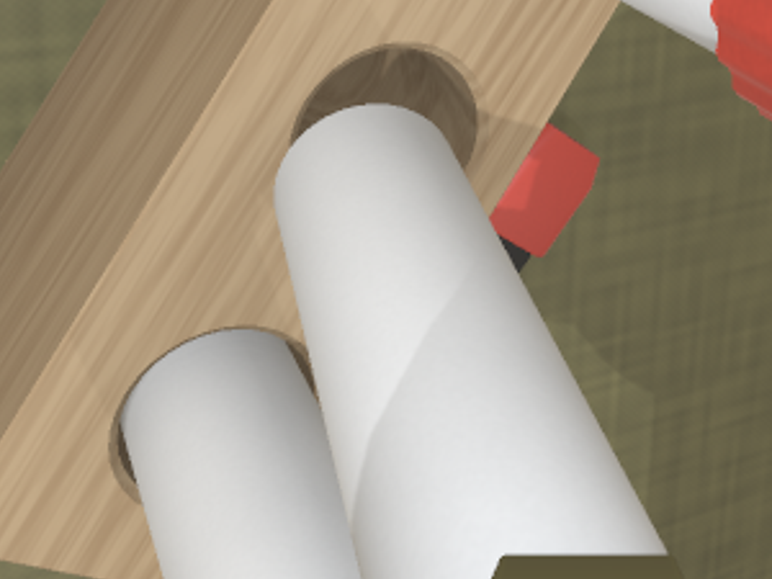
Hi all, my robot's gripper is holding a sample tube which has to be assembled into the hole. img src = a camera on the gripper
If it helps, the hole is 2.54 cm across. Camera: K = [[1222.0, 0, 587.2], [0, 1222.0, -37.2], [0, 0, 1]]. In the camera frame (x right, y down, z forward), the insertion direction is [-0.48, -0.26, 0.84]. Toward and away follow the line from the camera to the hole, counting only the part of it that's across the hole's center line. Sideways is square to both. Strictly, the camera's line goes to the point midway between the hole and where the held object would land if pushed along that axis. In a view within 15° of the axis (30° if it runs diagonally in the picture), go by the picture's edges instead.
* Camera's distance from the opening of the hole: 16.5 cm
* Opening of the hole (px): [393, 142]
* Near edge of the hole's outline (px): [337, 76]
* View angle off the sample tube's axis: 30.8°
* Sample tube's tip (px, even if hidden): [365, 183]
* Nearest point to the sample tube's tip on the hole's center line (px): [403, 153]

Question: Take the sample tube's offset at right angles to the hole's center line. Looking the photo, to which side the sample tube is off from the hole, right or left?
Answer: Left

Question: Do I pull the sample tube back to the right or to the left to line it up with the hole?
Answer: right
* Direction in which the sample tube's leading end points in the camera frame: [-0.34, -0.32, 0.88]

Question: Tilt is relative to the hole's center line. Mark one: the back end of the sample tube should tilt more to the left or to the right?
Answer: right
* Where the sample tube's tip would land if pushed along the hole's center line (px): [355, 171]
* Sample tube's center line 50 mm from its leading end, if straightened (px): [540, 400]
